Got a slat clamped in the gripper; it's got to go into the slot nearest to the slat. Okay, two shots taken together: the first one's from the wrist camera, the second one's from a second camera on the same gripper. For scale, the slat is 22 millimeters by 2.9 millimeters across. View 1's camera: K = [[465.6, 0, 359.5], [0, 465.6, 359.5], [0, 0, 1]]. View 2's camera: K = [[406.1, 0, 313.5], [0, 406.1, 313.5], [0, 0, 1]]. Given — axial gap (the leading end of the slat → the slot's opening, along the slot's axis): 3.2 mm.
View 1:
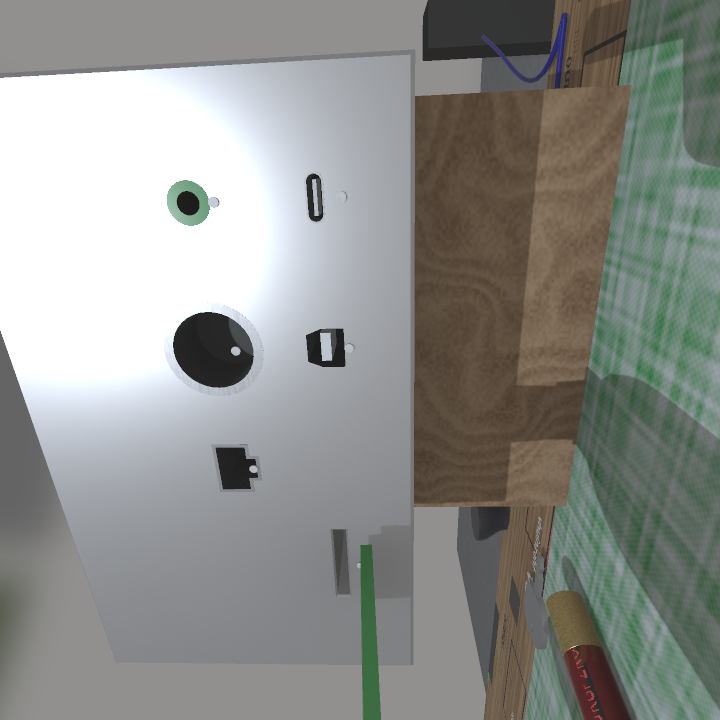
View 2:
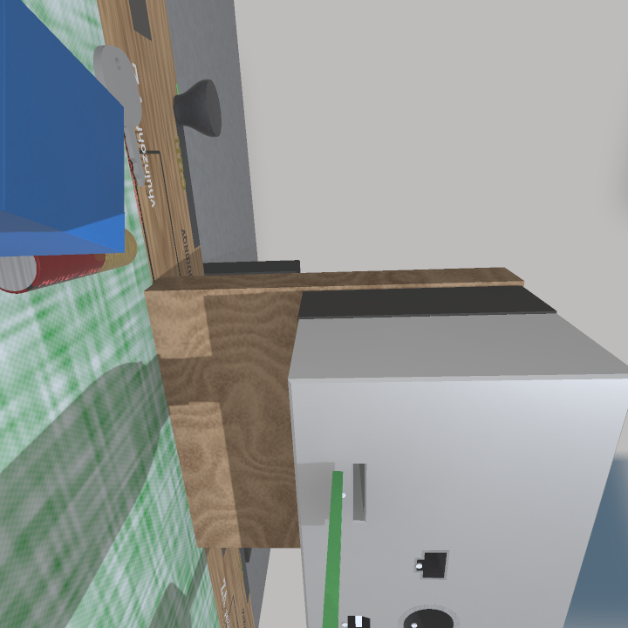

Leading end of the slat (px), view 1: (366, 578)
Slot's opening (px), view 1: (341, 564)
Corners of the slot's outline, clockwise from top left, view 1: (332, 530), (345, 530), (350, 595), (337, 595)
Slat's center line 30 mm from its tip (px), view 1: (370, 699)
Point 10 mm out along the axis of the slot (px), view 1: (338, 596)
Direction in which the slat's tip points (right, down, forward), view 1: [-0.01, -0.36, 0.93]
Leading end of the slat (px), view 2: (337, 499)
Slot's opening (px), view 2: (358, 494)
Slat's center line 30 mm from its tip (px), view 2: (332, 608)
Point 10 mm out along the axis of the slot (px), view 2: (361, 522)
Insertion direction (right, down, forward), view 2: [0.04, -0.38, 0.93]
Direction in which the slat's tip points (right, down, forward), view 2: [0.09, -0.40, 0.91]
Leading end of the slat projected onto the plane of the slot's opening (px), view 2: (337, 490)
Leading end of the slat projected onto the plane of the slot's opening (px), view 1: (366, 568)
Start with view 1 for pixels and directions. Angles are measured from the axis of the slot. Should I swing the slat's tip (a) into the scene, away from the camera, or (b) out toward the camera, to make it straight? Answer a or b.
b
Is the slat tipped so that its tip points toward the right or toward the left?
Its tip points toward the left.
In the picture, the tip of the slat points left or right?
left
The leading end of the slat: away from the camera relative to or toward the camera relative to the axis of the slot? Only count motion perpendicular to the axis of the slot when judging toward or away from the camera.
Away
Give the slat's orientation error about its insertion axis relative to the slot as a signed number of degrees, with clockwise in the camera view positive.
2°
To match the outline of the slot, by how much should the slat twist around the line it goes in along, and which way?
Anticlockwise, 2°.
